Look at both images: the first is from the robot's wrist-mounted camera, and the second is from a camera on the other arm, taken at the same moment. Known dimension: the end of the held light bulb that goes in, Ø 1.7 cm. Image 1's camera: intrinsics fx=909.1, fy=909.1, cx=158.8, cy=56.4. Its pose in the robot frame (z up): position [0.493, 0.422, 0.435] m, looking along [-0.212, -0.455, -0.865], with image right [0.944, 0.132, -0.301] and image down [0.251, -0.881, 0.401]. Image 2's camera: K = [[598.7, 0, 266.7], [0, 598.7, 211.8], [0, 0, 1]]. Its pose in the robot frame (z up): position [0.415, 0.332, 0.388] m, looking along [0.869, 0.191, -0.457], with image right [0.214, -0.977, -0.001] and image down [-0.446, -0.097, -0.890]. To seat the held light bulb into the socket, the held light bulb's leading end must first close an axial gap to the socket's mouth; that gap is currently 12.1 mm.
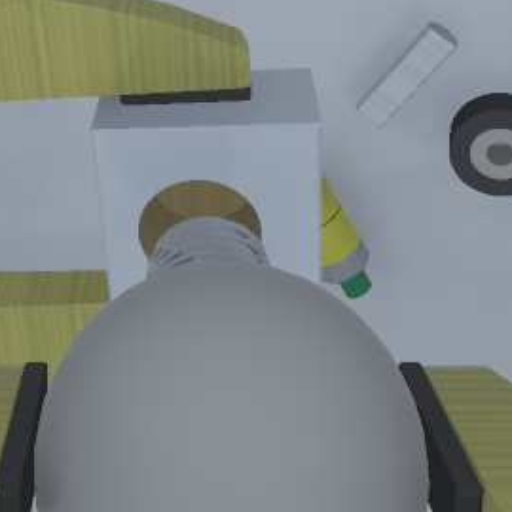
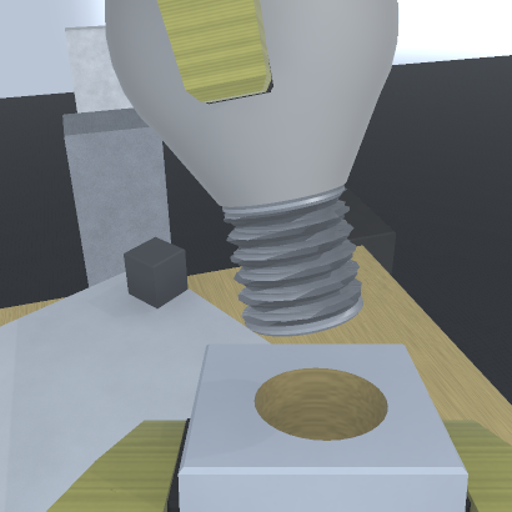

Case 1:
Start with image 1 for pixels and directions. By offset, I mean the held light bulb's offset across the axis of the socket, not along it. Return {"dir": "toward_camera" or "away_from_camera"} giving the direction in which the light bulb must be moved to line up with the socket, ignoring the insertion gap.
{"dir": "away_from_camera"}

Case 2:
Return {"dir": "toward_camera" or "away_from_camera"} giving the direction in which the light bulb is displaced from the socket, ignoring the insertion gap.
{"dir": "toward_camera"}

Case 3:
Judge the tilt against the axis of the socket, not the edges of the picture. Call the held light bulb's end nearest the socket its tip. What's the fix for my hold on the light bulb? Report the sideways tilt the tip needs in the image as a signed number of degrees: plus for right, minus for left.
4°

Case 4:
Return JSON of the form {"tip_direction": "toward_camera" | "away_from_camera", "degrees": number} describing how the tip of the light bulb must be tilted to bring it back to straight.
{"tip_direction": "toward_camera", "degrees": 11}

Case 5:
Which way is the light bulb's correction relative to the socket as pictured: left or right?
Left

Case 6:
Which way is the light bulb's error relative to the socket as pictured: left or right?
Right

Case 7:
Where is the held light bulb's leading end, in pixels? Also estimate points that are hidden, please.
(207, 270)

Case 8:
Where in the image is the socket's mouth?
(199, 233)

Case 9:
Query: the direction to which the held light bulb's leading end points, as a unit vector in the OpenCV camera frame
[0.00, -0.23, 0.97]

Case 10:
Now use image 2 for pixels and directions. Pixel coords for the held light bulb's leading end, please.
(304, 314)

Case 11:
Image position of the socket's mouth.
(320, 400)

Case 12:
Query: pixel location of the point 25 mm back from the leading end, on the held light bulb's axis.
(271, 132)

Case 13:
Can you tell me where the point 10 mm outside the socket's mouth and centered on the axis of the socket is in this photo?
(322, 333)

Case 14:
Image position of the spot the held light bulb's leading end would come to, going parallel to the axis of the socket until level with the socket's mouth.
(302, 394)

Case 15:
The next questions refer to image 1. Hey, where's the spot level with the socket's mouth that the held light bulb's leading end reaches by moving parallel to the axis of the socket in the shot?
(209, 219)

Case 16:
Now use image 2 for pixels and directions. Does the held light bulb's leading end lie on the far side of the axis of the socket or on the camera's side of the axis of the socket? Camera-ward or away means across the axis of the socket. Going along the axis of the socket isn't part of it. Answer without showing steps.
far side

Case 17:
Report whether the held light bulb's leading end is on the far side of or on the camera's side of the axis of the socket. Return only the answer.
far side
